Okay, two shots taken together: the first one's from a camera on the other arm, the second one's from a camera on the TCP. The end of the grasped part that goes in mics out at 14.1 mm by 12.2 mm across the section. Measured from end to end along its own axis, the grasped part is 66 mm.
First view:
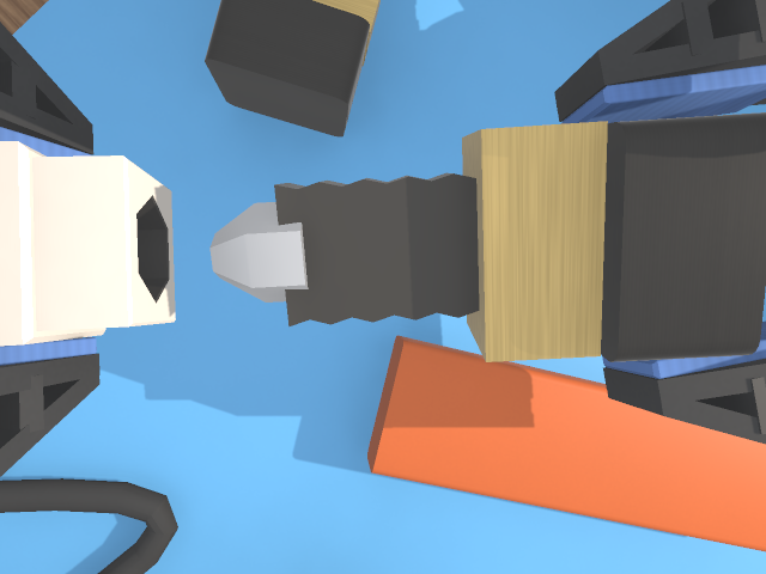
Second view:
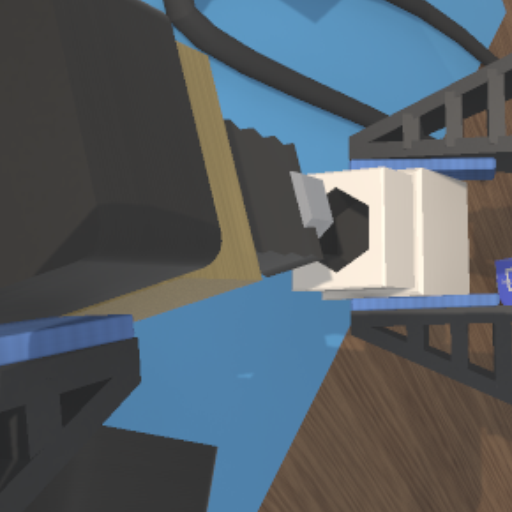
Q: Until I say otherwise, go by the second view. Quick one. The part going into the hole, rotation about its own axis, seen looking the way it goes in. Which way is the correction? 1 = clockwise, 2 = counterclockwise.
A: 1

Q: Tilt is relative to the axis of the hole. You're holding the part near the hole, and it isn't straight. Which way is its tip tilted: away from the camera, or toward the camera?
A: away

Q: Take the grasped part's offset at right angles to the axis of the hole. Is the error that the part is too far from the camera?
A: No

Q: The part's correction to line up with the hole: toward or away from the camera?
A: Away

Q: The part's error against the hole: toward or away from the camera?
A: Toward

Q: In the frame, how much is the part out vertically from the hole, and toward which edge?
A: 1.7 mm, toward the top edge

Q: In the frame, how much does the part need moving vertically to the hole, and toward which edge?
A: 1.7 mm, toward the bottom edge

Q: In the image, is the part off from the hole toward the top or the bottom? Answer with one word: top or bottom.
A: top
